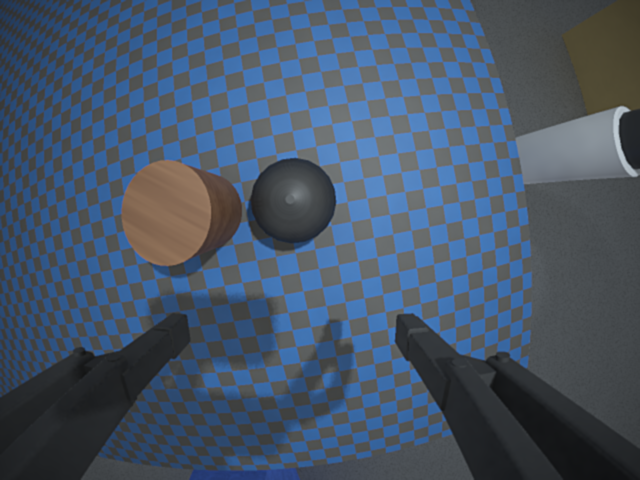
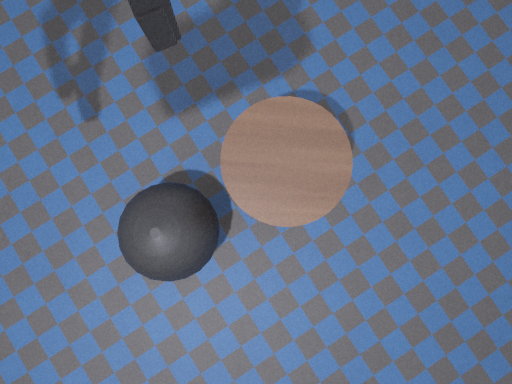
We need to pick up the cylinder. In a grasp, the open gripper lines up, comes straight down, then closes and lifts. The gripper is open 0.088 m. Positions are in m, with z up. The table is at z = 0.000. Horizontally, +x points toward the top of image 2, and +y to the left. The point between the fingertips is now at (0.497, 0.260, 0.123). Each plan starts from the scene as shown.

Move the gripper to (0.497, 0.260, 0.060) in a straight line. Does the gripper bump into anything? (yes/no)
no

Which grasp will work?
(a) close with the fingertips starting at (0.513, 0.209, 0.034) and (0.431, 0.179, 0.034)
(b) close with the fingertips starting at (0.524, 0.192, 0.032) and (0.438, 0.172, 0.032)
(b)

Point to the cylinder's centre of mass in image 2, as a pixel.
(280, 172)

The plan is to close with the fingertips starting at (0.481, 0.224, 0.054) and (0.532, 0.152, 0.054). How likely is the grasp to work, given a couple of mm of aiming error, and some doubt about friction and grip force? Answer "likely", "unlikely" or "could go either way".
unlikely

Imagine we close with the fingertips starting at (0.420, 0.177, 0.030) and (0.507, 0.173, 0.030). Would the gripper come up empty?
Yes

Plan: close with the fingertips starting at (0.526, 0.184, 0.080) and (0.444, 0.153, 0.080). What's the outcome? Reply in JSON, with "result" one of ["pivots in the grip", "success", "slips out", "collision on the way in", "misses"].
{"result": "misses"}

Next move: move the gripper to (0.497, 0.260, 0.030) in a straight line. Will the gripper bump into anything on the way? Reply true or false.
false

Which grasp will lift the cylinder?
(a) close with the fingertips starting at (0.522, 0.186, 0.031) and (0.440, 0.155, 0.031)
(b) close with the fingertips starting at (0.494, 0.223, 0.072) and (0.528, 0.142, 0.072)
(a)

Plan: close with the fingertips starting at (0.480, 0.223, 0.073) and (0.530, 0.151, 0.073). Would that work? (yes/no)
no

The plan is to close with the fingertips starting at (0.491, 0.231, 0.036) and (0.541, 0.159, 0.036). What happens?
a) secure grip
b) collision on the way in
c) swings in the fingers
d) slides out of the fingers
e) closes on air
e

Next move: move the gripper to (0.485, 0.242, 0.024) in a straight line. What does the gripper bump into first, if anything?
The cylinder

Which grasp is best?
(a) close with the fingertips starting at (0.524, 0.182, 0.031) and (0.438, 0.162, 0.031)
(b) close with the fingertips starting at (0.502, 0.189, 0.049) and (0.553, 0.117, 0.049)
(a)

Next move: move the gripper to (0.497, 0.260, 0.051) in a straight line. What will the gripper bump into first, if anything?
Nothing
